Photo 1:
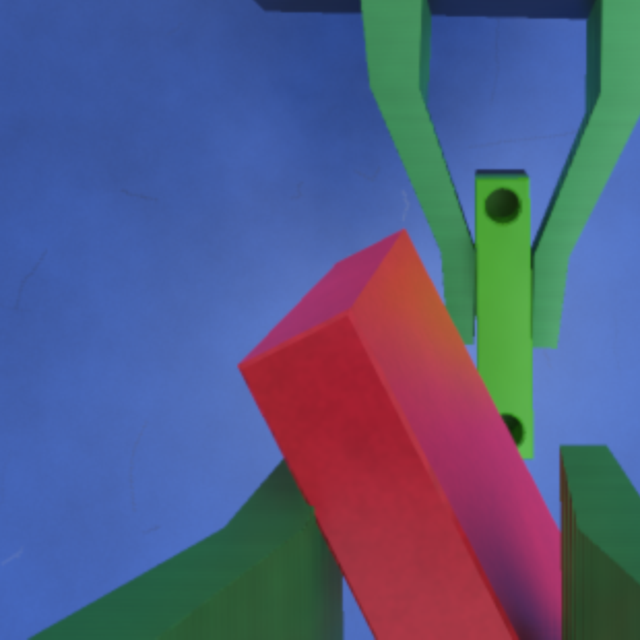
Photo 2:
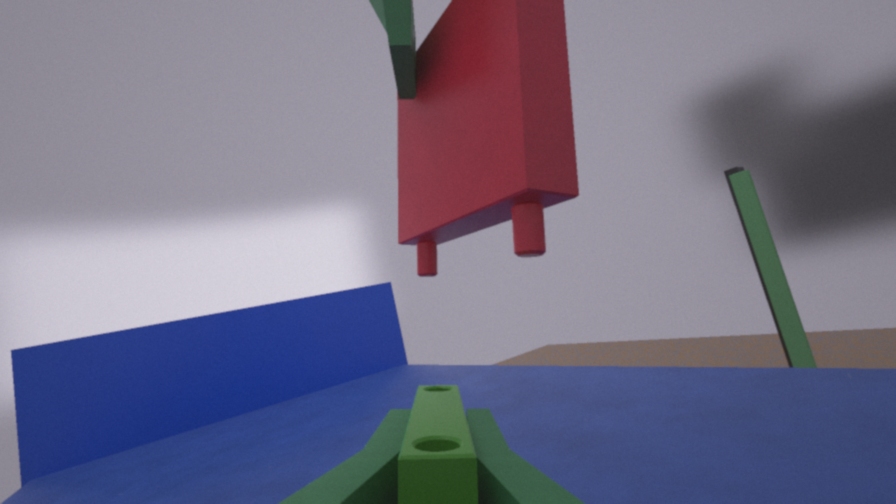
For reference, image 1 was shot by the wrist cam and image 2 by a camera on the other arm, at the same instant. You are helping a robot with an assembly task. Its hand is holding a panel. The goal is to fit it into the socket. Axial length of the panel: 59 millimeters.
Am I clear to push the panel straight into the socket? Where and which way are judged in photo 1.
No. Twist the panel 26 deg clockwise, as seen from its rear end. Move the panel 7.1 mm right and 5.2 mm up in the image. Then guide it straight in.
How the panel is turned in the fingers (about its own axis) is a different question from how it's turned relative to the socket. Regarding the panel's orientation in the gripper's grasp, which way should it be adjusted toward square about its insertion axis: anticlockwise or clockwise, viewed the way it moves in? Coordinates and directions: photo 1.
Clockwise
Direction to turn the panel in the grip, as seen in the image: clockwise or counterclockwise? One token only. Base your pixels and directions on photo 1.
clockwise
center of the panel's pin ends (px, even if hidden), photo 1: [461, 397]
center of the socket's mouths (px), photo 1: [504, 319]
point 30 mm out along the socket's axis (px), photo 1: [508, 368]
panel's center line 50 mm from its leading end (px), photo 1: [447, 576]
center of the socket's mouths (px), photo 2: [437, 408]
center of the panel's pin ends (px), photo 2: [468, 268]
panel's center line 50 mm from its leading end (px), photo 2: [461, 56]
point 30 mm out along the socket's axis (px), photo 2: [434, 254]
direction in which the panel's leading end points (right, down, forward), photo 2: [0.02, 0.99, -0.16]
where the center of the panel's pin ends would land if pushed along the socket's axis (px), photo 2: [472, 402]
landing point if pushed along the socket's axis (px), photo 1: [465, 347]
